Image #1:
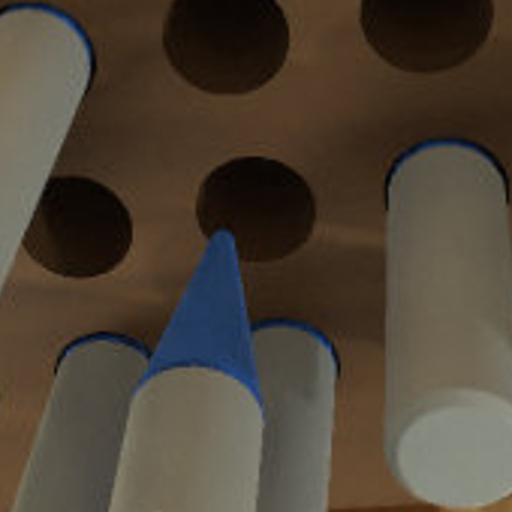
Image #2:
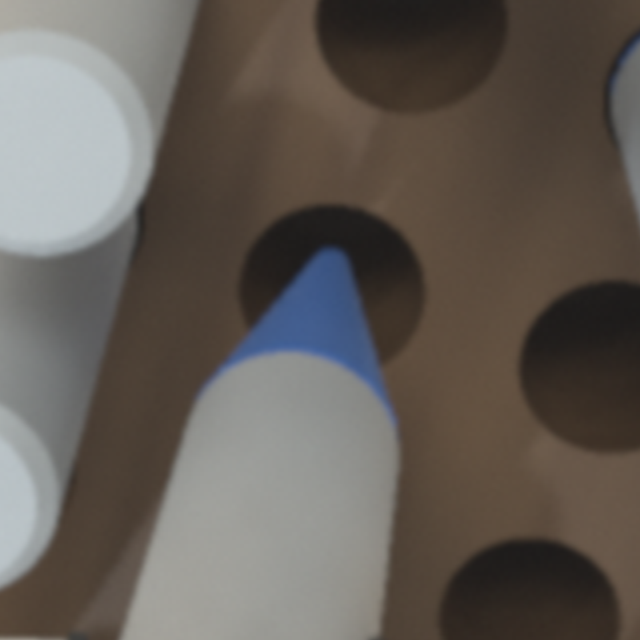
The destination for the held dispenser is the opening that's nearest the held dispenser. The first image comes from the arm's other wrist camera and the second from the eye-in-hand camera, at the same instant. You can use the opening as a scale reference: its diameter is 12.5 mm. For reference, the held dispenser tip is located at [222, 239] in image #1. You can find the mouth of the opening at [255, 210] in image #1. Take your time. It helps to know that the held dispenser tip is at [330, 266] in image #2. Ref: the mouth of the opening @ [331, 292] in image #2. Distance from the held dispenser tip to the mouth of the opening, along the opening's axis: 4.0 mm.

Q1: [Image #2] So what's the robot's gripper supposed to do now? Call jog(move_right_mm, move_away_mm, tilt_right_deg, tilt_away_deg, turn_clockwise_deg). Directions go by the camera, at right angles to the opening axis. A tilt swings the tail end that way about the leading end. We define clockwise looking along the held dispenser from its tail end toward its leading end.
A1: jog(0.2, 3.3, 3, 0, 0)
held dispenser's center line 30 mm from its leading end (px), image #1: [194, 430]
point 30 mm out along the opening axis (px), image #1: [227, 378]
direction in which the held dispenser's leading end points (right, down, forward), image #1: [0.11, -0.53, 0.84]
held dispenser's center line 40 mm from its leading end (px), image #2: [271, 548]
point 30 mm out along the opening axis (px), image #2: [320, 490]
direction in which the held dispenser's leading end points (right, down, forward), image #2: [0.12, -0.25, 0.96]
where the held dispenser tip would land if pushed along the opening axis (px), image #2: [331, 245]
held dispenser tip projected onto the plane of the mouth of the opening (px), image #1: [226, 220]

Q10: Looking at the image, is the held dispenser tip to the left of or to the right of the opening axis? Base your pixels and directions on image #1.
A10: left

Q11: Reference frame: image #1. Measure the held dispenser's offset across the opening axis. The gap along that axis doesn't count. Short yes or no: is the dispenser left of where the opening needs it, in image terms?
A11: Yes

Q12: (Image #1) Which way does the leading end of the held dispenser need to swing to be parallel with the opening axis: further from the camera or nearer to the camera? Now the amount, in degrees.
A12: further, 3°

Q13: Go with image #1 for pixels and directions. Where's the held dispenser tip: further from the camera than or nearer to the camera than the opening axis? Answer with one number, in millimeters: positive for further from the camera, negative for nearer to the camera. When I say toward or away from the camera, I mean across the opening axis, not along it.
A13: 1.8

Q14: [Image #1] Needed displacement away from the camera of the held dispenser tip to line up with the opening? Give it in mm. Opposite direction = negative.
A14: -1.8
